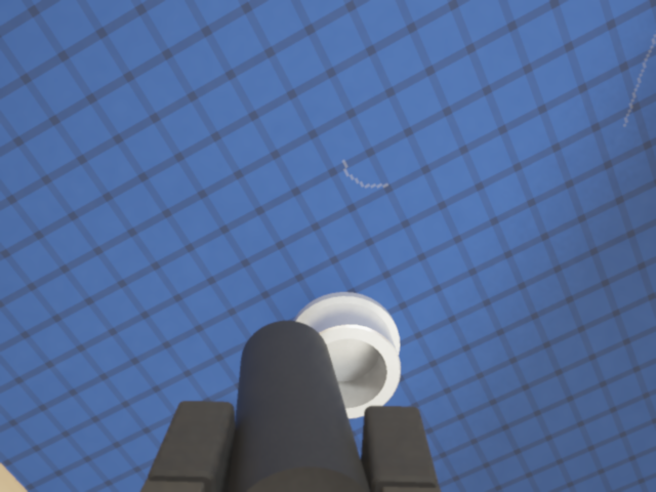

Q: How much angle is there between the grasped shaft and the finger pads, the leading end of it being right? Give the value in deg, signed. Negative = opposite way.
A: -7

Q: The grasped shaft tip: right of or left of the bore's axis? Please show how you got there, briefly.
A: Leading end at (285,361), bore at (347,374)
Gap along the axis ≈ 10.8 mm
Pushed straight in, it lands at (287,338)
Its miss has a component of 58.3 px left
Scale that way ≈ 3.95 px/mm
Offset = 58.3 / 3.95 = 14.8 mm
So: left

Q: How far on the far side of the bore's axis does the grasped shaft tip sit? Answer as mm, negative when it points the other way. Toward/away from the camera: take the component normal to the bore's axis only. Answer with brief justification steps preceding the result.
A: Leading end at (285,361), bore at (347,374)
Gap along the axis ≈ 10.8 mm
Pushed straight in, it lands at (287,338)
Its miss has a component of 38.8 px towards the camera
Scale that way ≈ 3.46 px/mm
Offset = 38.8 / 3.46 = 11.2 mm
So: -11.2

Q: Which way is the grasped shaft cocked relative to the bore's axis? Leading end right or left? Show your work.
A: Leading end at (285,361)
30 mm back along its center line: (293,444)
If it were straight, that would be at (278,457)
The difference has a component of 15.9 px right
At about 5.91 px/mm, that's 15.9 / 5.91 = 2.7 mm
Its rear end leans asin(2.7 / 30) = 5° that way, so its leading end points left
So: left

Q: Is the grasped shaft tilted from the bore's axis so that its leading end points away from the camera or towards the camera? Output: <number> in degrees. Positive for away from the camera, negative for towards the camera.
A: +4

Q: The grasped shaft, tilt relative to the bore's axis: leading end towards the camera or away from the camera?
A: away

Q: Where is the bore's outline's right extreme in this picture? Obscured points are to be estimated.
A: (387,372)

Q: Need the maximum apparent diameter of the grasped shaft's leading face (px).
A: 89

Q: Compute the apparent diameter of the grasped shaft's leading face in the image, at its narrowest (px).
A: 80

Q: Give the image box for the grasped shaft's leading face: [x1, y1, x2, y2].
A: [240, 320, 329, 401]

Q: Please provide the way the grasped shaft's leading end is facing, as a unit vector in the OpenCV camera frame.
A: [-0.13, -0.24, 0.96]

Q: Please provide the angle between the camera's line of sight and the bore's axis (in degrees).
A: 34
